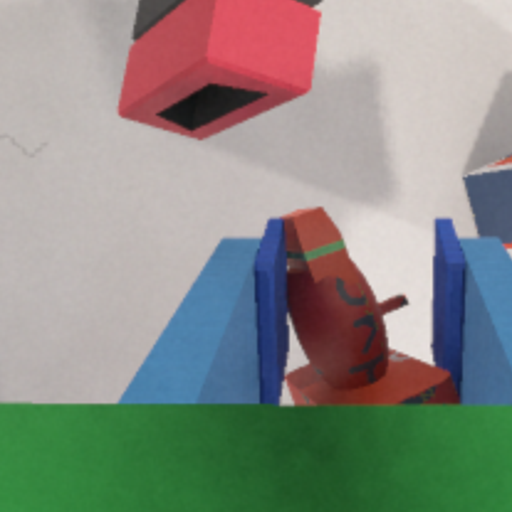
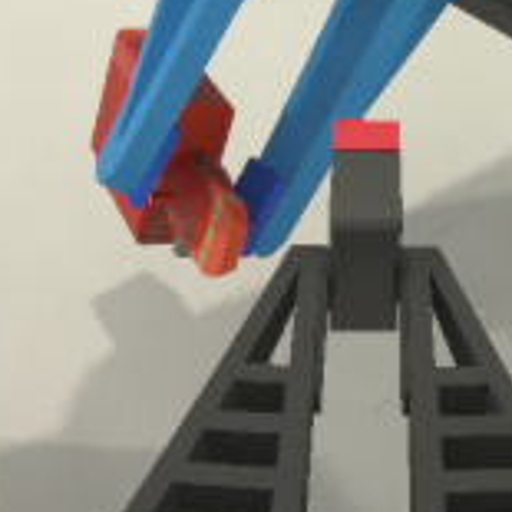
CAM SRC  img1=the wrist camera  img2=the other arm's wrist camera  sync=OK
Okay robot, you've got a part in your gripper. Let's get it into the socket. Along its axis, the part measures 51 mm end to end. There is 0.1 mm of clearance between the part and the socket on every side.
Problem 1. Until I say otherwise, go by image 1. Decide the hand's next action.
Swing the part's back end 29 deg left and 14 deg to the near side, pivoting on its leading end. Turn it 19 deg clockwise, as seen from its back end. Move the part 11.1 mm left and 26.9 mm to the near side. Then guide it straight in.
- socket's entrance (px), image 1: [204, 107]
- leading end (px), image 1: [296, 212]
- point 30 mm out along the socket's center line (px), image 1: [146, 449]
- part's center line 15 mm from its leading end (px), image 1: [338, 325]
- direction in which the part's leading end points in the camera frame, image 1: [-0.34, -0.94, -0.05]
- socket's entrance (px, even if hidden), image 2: [366, 175]
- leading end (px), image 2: [233, 249]
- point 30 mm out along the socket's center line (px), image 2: [367, 72]
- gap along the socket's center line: 2.9 mm
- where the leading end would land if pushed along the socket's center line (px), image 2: [231, 261]
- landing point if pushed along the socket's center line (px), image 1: [299, 190]
